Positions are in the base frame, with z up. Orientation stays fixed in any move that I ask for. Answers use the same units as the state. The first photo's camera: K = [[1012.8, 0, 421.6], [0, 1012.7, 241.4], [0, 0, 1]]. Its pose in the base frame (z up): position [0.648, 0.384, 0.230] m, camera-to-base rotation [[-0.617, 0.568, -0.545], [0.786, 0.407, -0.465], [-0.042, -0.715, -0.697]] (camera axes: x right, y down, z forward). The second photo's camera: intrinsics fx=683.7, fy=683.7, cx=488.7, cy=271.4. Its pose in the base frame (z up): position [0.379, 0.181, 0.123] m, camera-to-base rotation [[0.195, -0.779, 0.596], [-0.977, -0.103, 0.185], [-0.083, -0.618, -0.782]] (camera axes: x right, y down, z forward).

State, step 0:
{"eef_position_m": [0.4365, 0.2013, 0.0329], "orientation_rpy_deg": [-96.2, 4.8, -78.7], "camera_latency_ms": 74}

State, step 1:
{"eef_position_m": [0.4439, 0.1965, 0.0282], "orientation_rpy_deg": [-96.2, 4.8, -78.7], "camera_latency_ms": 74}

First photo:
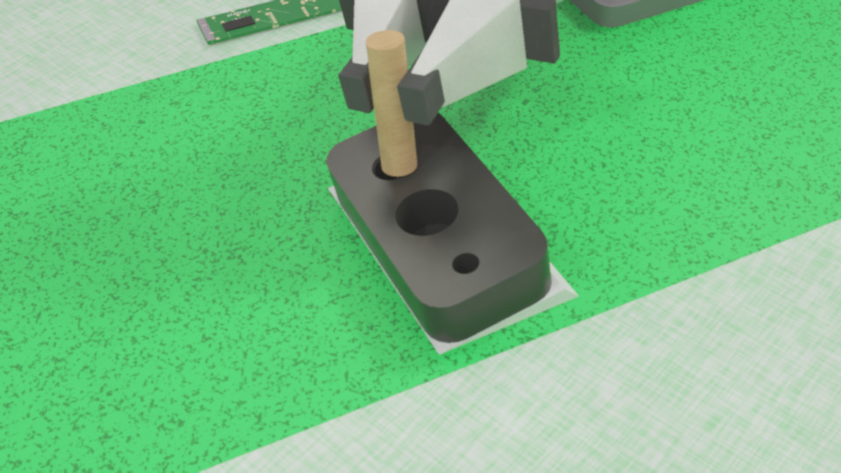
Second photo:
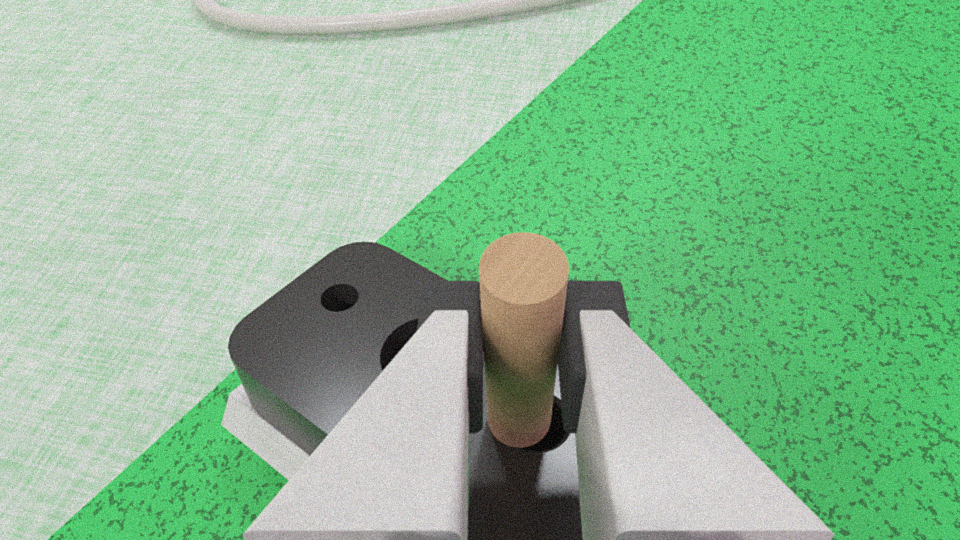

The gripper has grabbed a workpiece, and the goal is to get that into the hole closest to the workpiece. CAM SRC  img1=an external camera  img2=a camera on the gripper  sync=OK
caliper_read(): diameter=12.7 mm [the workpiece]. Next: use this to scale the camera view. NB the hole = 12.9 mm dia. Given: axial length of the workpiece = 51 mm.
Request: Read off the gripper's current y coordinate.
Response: 0.1965 m
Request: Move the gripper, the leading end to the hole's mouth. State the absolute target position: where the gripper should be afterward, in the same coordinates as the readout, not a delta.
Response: [0.4444, 0.1932, 0.0268]
